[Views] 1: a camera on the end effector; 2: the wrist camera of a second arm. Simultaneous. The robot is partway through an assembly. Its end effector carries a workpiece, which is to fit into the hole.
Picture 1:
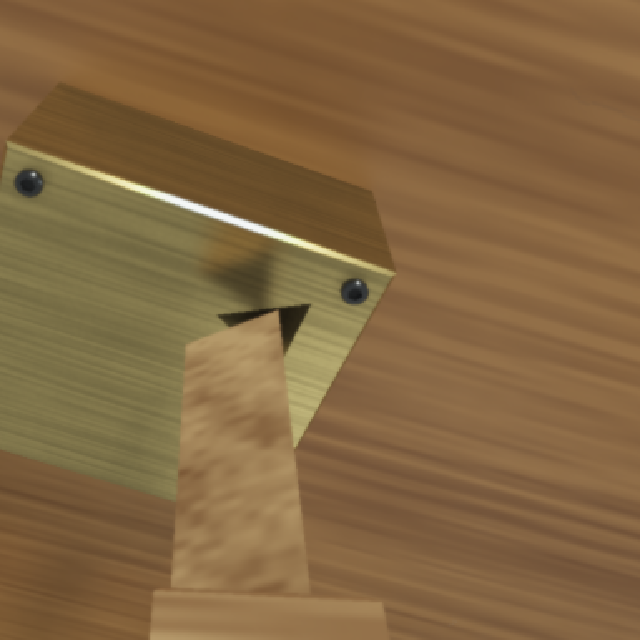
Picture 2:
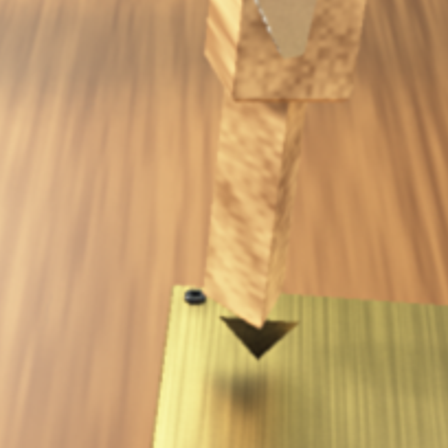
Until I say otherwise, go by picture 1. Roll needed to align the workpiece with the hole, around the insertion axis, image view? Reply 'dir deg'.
cw 15

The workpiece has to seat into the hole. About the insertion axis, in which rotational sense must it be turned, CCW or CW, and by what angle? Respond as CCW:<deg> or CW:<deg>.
CW:15
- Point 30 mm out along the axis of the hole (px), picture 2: [269, 210]
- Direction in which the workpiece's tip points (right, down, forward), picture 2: [-0.08, 0.88, 0.47]
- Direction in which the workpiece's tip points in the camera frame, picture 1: [0.02, -0.54, 0.84]
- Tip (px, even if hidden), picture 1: [243, 344]

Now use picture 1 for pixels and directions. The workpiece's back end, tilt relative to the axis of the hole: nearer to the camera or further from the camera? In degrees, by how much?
3° further
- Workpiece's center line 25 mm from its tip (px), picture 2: [261, 197]
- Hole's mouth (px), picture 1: [267, 331]
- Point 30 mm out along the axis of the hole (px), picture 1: [266, 453]
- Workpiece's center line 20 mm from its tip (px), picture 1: [247, 436]
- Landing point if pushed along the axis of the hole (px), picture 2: [244, 346]
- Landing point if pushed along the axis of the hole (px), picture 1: [245, 311]
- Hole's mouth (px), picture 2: [258, 332]
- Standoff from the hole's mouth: 10 mm
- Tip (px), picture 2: [248, 307]

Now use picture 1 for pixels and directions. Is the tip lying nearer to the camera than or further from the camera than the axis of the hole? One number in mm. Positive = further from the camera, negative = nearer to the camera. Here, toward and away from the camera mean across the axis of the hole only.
-4

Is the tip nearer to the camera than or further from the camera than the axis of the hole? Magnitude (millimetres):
4 mm nearer

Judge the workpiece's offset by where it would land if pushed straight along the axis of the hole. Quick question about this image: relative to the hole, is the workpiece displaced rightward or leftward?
It's displaced leftward.

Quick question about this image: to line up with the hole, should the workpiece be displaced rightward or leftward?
It should be displaced rightward.
